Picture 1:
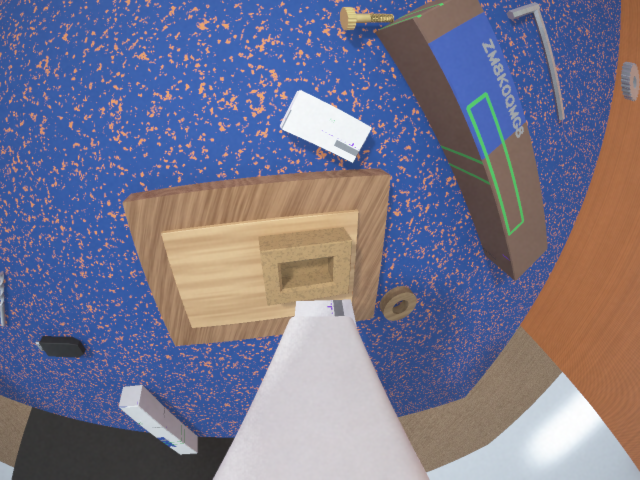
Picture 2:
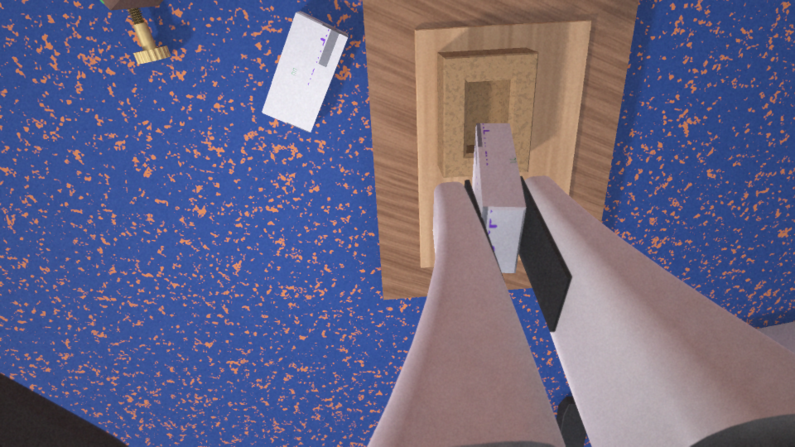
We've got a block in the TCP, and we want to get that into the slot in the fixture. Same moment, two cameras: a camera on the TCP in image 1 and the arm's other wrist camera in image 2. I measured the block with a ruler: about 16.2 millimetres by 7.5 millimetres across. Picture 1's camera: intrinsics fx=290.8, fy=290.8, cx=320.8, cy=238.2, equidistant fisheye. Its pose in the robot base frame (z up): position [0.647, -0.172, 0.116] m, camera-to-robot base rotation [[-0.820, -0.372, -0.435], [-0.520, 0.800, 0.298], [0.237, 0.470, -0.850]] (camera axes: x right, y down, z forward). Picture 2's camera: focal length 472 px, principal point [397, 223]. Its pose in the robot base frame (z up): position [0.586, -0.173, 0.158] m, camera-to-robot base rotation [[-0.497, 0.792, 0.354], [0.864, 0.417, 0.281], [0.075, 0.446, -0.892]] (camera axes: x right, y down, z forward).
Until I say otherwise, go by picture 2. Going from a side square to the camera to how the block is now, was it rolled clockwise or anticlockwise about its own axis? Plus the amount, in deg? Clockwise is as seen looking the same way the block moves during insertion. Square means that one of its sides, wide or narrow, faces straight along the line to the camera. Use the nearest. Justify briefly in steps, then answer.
Across its leading end, its midline runs from [475, 153] to [504, 153]
Square to the camera, that would run from [475, 155] to [504, 151]
So it's rolled about 10° clockwise
Answer: 10 degrees clockwise
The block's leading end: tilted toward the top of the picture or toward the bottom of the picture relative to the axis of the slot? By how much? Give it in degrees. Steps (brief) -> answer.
Leading end at [490, 153]
30 mm back along its center line: [499, 235]
If it were straight, that would be at [531, 205]
The difference has a component of 32.4 px toward the bottom of the picture
At about 4.9 px/mm, that's 32.4 / 4.9 = 6.6 mm
Its rear end leans asin(6.6 / 30) = 13° that way, so its leading end points toward the top of the picture
Answer: 13 degrees up
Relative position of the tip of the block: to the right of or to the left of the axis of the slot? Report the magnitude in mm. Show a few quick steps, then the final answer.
Leading end at [490, 153], slot at [488, 118]
Gap along the axis ≈ 28.1 mm
Pushed straight in, it lands at [465, 123]
Its miss has a component of 22.8 px to the left
Scale that way ≈ 3.4 px/mm
Offset = 22.8 / 3.4 = 6.7 mm
Answer: 6.7 mm left
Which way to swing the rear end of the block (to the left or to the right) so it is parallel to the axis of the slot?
right
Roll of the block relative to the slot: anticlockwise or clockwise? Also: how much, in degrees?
0 degrees
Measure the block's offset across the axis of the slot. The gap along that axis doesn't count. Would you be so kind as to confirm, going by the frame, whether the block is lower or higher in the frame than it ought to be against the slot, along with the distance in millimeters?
Lower, 1.1 mm
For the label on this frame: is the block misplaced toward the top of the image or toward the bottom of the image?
Bottom
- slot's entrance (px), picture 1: [308, 274]
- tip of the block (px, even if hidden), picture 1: [323, 310]
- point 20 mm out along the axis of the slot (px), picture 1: [320, 308]
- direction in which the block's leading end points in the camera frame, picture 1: [-0.02, -0.32, 0.95]
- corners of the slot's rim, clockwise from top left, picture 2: [468, 82], [512, 80], [507, 152], [467, 154]
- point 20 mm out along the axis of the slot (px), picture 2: [508, 138]
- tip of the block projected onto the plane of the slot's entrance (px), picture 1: [305, 260]
